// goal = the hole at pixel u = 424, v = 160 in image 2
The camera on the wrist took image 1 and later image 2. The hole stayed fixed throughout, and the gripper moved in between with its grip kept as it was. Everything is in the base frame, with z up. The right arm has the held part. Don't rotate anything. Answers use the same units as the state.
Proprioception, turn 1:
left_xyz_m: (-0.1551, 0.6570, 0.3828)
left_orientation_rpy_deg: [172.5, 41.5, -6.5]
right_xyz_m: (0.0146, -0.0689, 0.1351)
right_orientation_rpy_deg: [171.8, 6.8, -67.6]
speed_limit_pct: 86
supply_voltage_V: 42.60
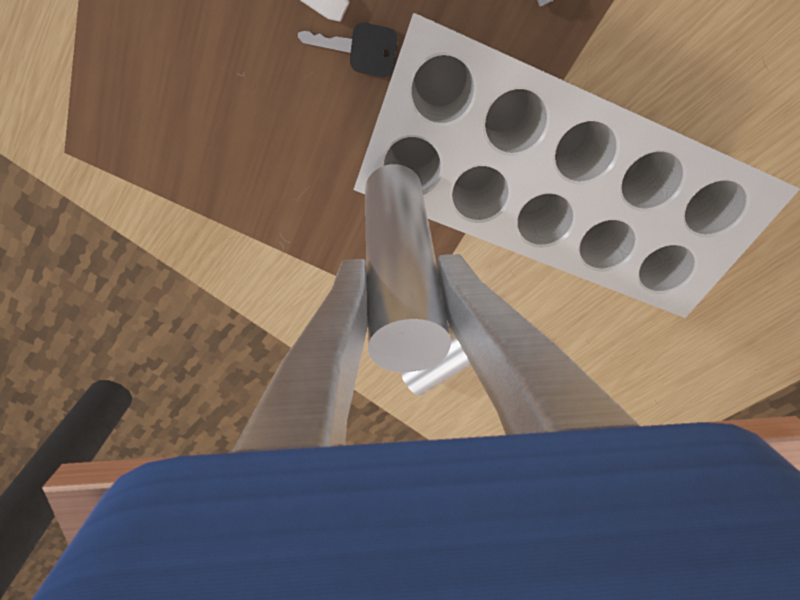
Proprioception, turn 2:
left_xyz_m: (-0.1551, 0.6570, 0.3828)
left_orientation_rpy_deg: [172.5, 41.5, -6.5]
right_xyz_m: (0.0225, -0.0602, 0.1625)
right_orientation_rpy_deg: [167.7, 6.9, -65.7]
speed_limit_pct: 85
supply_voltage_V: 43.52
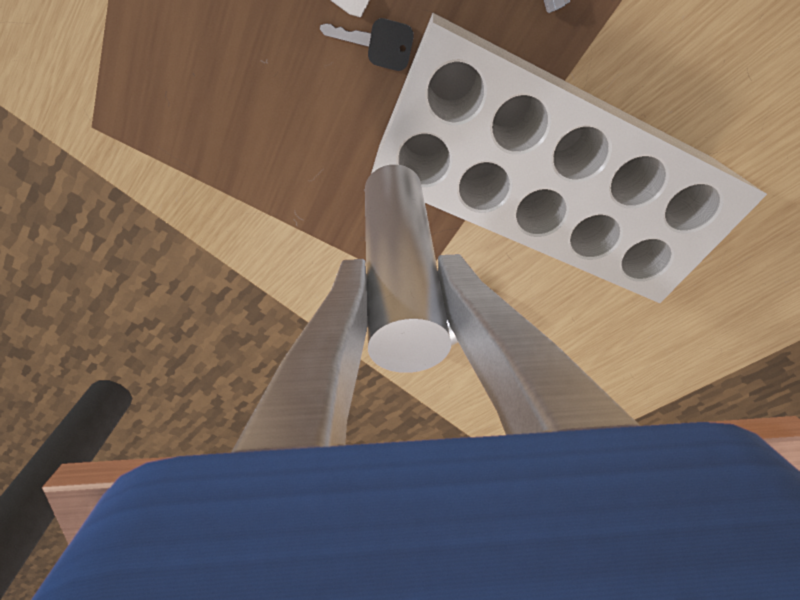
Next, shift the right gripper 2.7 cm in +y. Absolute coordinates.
(0.0225, -0.0332, 0.1625)

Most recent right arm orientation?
[167.7, 6.9, -65.7]

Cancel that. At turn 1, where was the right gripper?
(0.0146, -0.0689, 0.1351)
